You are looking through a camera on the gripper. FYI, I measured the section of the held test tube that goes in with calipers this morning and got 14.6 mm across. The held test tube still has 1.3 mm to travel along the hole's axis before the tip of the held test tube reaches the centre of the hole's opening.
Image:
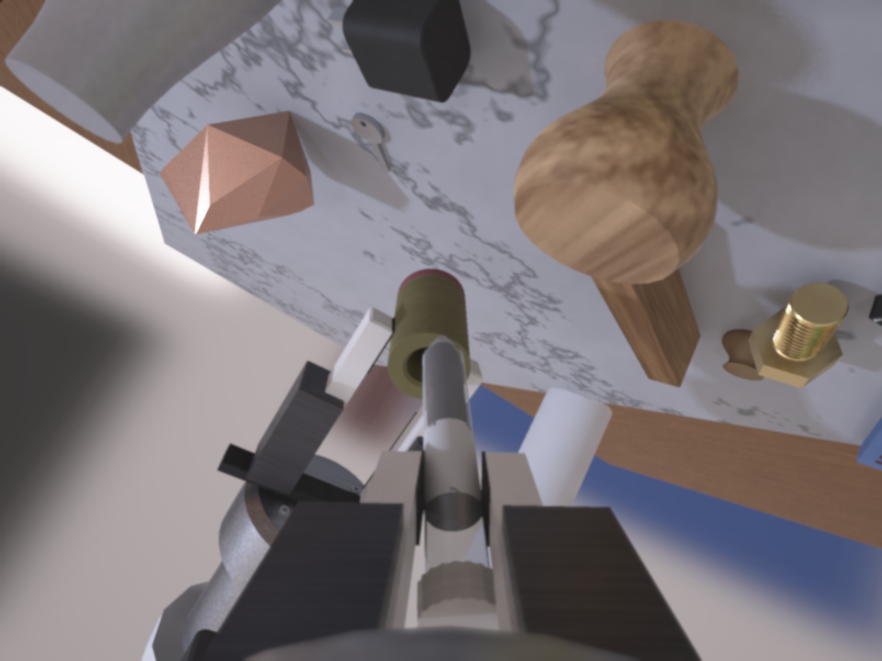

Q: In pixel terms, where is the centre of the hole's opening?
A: (429, 368)
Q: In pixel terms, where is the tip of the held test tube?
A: (441, 339)
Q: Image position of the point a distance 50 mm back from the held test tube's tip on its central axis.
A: (448, 429)
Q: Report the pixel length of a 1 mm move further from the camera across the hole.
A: 2.0
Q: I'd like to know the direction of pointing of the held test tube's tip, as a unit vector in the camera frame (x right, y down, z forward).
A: [-0.03, -0.52, 0.85]
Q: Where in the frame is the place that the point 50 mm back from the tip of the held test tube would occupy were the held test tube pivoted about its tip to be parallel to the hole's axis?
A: (442, 432)
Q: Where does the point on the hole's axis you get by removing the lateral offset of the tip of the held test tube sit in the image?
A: (428, 369)
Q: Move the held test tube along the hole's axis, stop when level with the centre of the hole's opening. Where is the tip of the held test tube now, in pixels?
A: (441, 337)
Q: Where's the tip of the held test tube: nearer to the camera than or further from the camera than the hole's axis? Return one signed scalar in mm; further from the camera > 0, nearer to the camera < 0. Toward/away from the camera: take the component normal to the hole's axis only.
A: -14.7
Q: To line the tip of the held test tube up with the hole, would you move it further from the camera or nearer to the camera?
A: Further
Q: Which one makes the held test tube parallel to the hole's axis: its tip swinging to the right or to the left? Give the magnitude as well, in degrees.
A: Right, 2°
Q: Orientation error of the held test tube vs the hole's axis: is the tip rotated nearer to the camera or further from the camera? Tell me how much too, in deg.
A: Further, 1°
